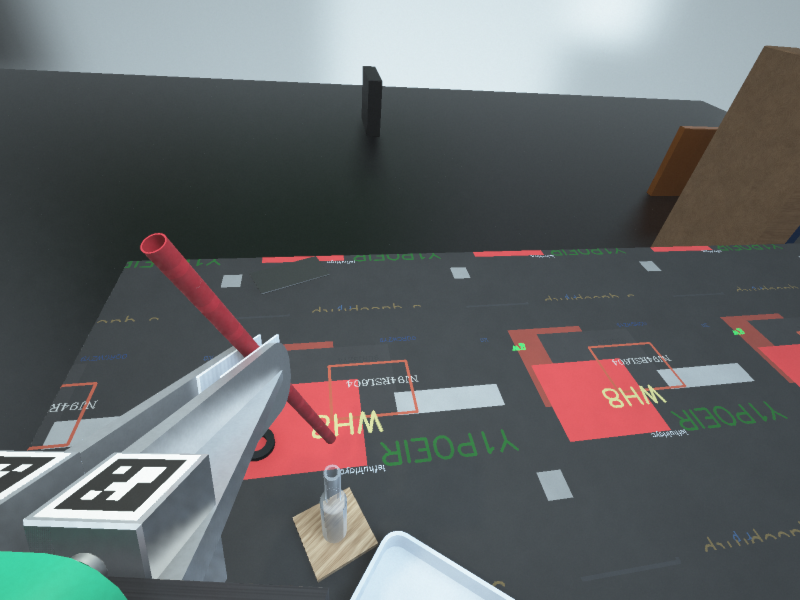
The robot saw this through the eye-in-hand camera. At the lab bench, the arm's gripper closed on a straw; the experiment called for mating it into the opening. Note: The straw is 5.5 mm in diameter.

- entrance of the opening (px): (332, 472)
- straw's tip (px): (330, 438)
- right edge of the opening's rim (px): (337, 471)
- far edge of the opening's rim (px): (331, 466)
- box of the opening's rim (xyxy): [326, 466, 337, 477]
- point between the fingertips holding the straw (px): (272, 366)
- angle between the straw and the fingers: 44.5°
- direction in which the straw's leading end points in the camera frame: [0.10, 0.54, 0.84]
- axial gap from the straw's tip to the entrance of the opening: 27 mm
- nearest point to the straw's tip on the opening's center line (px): (331, 446)
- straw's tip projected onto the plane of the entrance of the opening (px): (331, 464)
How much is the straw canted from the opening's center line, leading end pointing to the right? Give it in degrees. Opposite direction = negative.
12.9
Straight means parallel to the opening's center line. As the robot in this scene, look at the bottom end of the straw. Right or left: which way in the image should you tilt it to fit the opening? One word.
left
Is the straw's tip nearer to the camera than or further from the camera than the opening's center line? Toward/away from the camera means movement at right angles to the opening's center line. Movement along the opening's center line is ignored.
further
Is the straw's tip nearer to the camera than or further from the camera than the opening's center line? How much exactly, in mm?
further, 4 mm
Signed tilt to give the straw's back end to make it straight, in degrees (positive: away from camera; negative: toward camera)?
+14.8°
